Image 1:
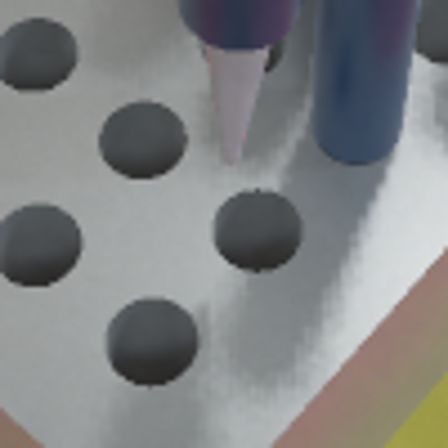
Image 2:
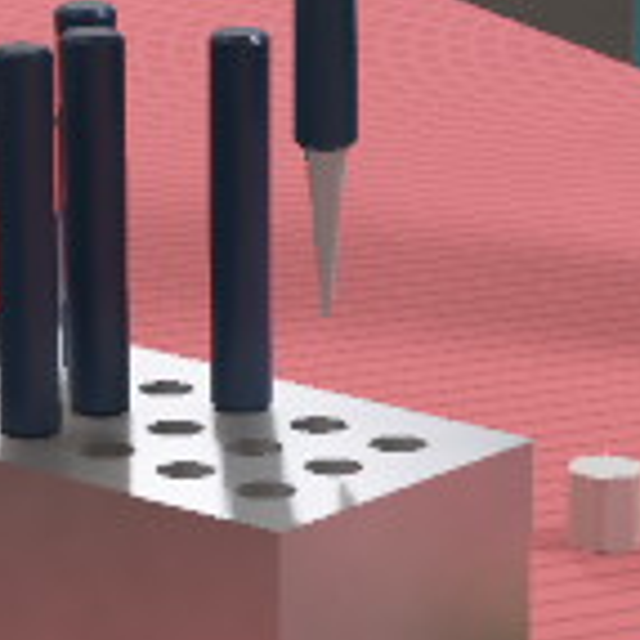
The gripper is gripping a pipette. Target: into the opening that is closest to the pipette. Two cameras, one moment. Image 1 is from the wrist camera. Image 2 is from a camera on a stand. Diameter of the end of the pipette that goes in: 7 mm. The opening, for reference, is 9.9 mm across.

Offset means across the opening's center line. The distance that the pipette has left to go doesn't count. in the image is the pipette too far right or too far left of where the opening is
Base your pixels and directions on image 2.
too far right
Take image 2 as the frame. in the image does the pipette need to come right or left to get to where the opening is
left
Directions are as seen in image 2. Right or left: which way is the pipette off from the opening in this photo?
It's off to the right.
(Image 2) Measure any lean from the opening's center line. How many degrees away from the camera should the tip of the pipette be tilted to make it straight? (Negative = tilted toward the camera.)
2°
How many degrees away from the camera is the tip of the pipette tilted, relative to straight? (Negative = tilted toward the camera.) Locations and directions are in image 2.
-2°
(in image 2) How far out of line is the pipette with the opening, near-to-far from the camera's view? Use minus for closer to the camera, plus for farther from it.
-2.4 mm
